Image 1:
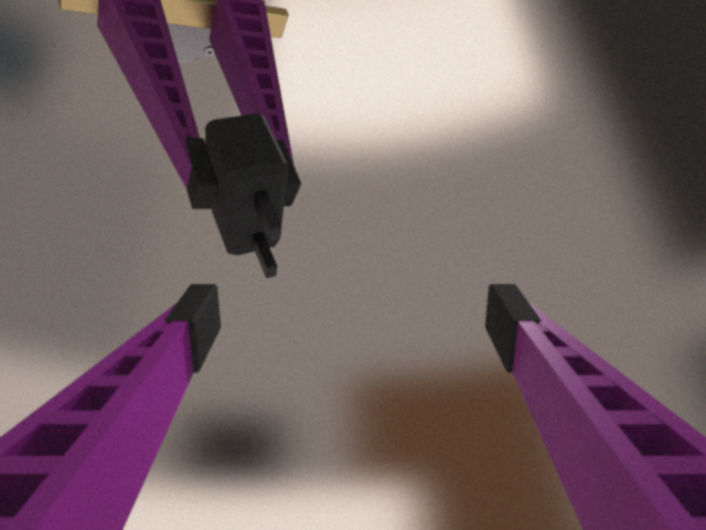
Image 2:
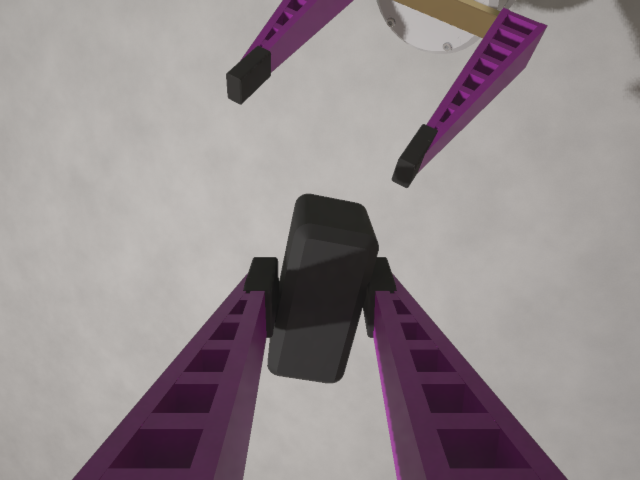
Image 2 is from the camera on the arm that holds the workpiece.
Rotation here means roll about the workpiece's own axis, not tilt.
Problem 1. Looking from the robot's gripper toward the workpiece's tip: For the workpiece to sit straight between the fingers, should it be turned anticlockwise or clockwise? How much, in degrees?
anticlockwise, 12°
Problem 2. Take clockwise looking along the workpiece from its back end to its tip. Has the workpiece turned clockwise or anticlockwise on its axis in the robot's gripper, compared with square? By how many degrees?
clockwise, 12°
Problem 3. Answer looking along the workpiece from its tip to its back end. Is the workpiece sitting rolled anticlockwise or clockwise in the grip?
anticlockwise
